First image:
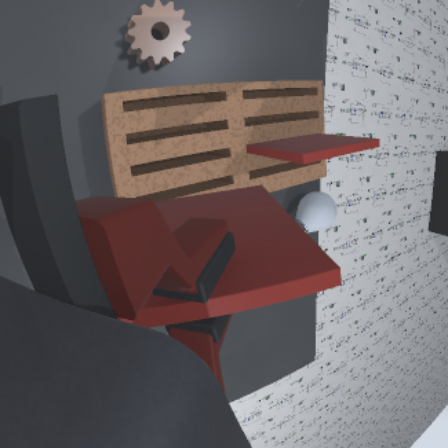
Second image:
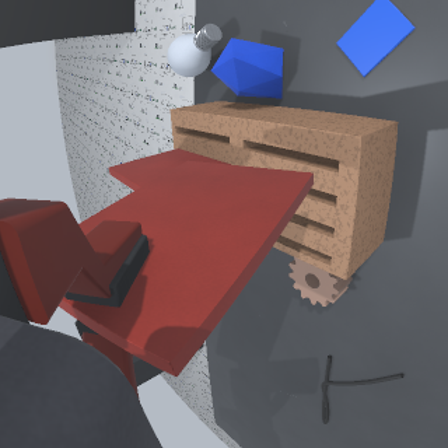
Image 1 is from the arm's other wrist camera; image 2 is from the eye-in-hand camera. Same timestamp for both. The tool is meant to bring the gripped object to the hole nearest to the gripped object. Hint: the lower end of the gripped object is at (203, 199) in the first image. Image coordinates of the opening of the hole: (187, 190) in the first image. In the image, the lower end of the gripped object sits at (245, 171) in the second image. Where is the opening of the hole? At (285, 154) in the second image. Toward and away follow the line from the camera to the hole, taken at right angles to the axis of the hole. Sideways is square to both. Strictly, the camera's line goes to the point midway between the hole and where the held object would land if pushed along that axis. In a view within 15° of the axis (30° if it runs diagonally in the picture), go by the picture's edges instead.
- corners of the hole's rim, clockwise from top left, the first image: (135, 197), (233, 174), (234, 183), (137, 207)
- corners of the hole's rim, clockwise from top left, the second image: (242, 139), (339, 160), (338, 172), (243, 149)
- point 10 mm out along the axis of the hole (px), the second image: (272, 158)
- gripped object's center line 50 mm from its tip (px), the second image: (180, 223)
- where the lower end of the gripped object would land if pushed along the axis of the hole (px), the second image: (286, 156)
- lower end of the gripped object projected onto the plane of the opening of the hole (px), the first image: (186, 188)

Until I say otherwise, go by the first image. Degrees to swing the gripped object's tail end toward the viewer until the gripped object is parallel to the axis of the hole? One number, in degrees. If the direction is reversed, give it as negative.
-16

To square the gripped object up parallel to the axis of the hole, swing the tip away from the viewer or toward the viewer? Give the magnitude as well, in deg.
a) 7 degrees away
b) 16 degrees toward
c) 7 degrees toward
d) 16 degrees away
b

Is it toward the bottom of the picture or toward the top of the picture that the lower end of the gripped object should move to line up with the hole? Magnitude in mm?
down, 0.6 mm

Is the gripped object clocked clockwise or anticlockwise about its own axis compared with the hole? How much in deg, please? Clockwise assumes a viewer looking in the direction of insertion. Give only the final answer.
anticlockwise, 1 degree

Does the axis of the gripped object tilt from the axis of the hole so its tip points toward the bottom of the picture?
no

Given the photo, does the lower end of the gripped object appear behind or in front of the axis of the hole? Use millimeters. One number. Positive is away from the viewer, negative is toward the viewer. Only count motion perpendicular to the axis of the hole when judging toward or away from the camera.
-1.3

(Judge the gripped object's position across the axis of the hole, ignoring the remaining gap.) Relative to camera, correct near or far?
Far

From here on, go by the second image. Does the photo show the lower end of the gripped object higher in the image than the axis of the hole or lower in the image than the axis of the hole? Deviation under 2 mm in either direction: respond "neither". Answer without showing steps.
neither

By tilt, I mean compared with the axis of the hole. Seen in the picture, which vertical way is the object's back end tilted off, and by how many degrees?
Down, 10°
